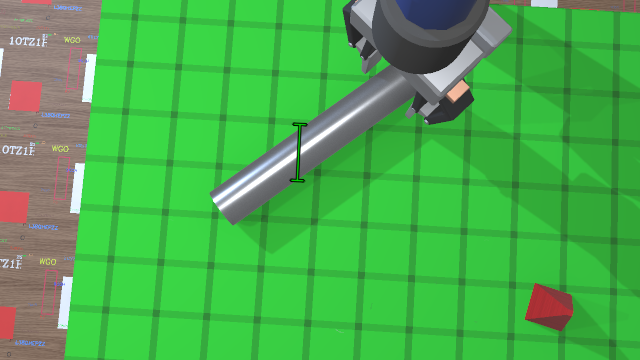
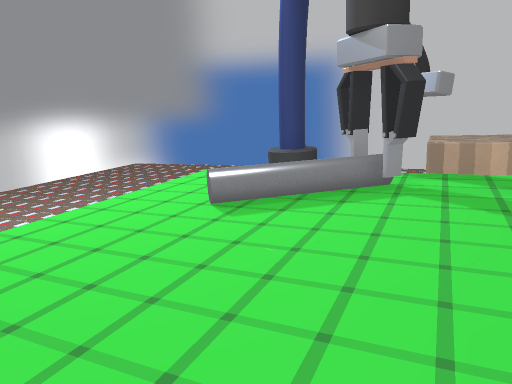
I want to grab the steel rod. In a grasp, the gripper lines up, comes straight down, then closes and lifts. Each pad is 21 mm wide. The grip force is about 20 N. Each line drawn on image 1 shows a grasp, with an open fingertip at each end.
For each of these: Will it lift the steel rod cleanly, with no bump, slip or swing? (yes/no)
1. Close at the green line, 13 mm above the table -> no
